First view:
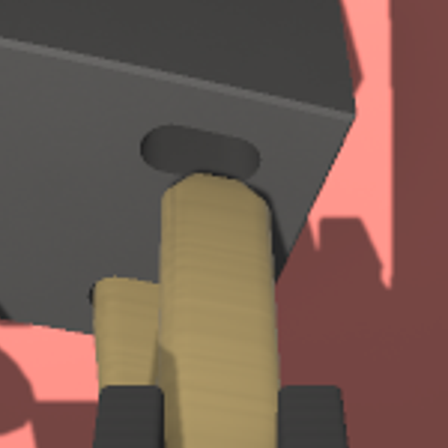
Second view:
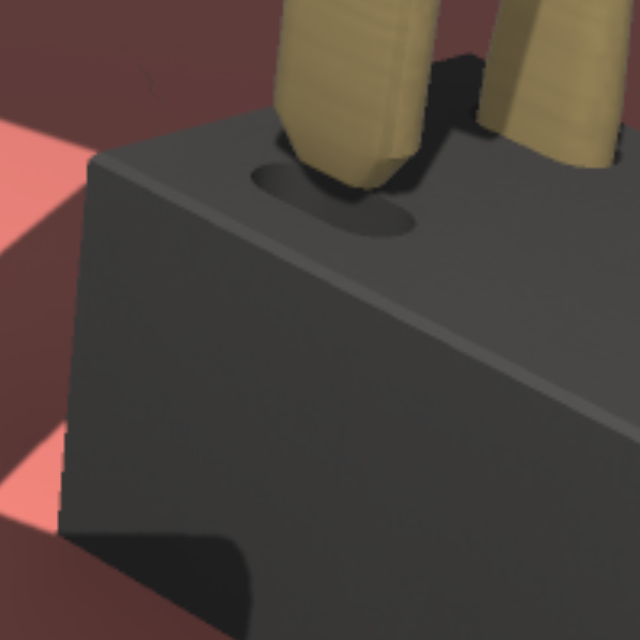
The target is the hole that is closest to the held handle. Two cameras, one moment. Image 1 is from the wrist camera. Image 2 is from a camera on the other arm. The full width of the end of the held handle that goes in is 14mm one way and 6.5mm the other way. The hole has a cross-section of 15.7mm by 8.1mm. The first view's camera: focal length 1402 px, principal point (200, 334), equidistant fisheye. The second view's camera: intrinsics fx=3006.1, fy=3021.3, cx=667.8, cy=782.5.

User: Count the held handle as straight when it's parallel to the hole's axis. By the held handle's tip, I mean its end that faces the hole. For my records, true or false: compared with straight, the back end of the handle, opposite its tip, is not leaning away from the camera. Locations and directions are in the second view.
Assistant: True
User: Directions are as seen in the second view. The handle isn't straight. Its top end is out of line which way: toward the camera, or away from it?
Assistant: toward
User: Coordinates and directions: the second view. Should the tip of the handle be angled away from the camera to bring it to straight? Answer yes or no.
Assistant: no
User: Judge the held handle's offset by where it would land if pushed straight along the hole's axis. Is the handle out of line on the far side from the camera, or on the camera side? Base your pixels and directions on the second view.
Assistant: On the far side from the camera, 5.6 mm.
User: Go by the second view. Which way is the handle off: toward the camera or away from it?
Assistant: Away from the camera, 5.6 mm.
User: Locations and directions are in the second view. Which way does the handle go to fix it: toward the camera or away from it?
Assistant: Toward the camera, 5.6 mm.
